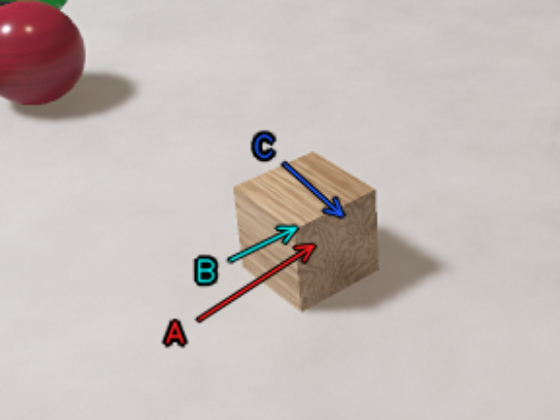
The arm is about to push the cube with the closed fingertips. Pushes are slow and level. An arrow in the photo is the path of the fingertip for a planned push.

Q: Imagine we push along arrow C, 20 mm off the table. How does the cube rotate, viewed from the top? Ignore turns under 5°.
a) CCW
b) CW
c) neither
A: b
